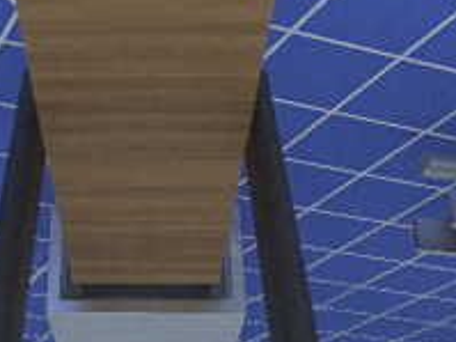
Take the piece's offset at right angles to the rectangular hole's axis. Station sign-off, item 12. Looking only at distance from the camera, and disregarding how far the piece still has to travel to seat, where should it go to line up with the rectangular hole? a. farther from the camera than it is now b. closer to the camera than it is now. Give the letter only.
a
